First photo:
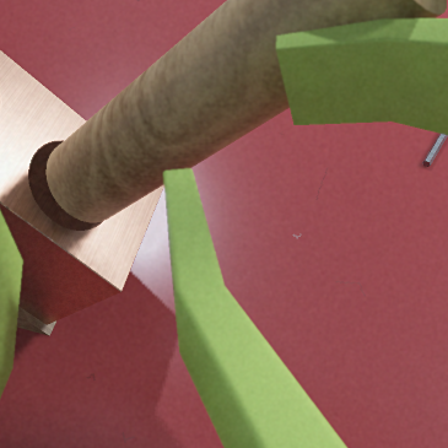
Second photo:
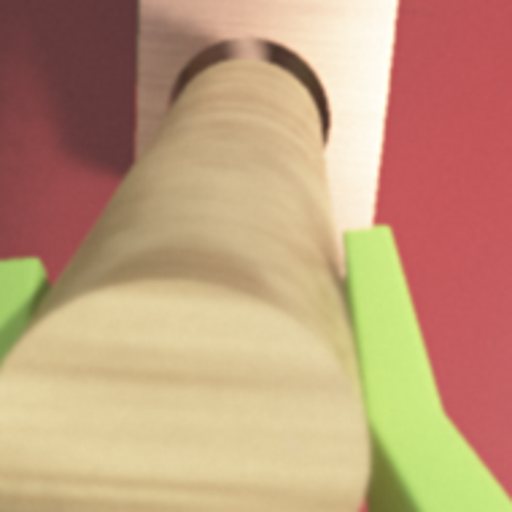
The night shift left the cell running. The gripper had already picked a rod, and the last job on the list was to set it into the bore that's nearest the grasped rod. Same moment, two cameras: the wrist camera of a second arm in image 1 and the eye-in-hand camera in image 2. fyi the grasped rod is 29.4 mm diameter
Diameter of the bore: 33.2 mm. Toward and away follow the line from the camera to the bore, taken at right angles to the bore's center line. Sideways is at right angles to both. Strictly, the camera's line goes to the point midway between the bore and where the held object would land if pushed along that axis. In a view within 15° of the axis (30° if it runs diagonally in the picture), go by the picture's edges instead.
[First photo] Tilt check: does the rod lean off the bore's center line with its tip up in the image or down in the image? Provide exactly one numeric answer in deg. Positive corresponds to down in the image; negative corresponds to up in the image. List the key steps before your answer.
Tip at (85, 180)
50 mm back along its center line: (182, 110)
If it were straight, that would be at (182, 110)
The difference has a component of 0.0 px up in the image
At about 3.66 px/mm, that's 0.0 / 3.66 = 0.0 mm
Its tail end leans asin(0.0 / 50) = 0° that way
So: 0

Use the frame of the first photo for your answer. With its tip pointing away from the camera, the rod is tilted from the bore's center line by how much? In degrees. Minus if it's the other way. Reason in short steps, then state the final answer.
If it were straight, the rod would be seen about 41° from end-on
It's seen about 41° from end-on
Its tail end leans 41 - 41 = 0°
So: 0

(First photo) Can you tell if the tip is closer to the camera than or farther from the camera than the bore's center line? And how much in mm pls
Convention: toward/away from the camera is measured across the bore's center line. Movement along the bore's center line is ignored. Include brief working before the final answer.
Tip at (85, 180), bore at (72, 184)
Gap along the axis ≈ 6.0 mm
Pushed straight in, it lands at (76, 187)
Its miss has a component of 0.7 px farther from the camera
Scale that way ≈ 2.29 px/mm
Offset = 0.7 / 2.29 = 0.3 mm
So: 0.3 mm farther

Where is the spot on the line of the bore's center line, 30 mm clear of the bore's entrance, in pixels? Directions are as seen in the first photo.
(123, 146)

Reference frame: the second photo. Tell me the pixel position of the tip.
(245, 135)

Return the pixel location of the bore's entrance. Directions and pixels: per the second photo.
(248, 120)

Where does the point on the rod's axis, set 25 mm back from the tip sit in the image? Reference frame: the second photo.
(238, 166)

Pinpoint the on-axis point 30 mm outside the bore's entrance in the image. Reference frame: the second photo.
(241, 155)

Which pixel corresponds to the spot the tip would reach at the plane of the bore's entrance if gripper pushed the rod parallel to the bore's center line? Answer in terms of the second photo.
(246, 128)
